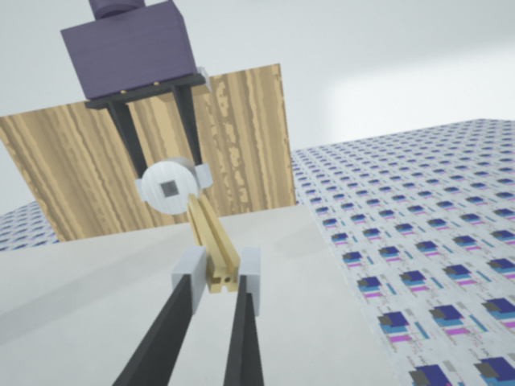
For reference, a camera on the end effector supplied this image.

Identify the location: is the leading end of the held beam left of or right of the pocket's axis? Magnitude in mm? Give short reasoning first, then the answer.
Tip at (195, 201), pocket at (169, 189)
Gap along the axis ≈ 31.8 mm
Pushed straight in, it lands at (203, 191)
Its miss has a component of 33.8 px right
Scale that way ≈ 0.96 px/mm
Offset = 33.8 / 0.96 = 35.2 mm
=> 35.2 mm right

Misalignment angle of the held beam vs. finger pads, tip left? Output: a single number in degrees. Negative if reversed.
23

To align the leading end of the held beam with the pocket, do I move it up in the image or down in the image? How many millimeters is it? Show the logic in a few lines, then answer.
Tip at (195, 201), pocket at (169, 189)
Gap along the axis ≈ 31.8 mm
Pushed straight in, it lands at (203, 191)
Its miss has a component of 1.2 px down in the image
Scale that way ≈ 0.91 px/mm
Offset = 1.2 / 0.91 = 1.3 mm
=> 1.3 mm up

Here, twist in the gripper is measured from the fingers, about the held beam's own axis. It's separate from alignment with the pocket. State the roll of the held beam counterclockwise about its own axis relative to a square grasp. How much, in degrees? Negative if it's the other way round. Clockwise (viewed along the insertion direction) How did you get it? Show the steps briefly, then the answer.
Across its tip, its midline runs from (186, 200) to (203, 202)
Square in the fingers, that would run from (186, 202) to (203, 200)
So it's rolled about 14° clockwise
=> -14

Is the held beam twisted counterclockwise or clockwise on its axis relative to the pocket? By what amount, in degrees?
28° clockwise

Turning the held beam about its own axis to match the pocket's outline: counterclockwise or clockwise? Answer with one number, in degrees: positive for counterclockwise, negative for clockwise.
28

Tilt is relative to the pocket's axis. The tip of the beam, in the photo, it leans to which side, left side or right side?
left

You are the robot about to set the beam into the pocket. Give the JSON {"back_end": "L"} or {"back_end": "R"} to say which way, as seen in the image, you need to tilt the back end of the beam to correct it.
{"back_end": "L"}

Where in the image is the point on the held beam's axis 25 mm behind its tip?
(199, 212)

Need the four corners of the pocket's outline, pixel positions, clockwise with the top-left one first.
(159, 184), (173, 181), (178, 195), (164, 198)

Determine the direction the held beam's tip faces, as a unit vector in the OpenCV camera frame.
[-0.38, -0.32, 0.87]

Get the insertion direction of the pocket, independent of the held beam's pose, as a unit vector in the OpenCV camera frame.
[-0.01, -0.31, 0.95]

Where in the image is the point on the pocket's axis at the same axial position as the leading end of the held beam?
(156, 200)

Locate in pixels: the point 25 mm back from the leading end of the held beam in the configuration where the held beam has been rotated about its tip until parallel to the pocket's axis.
(187, 212)
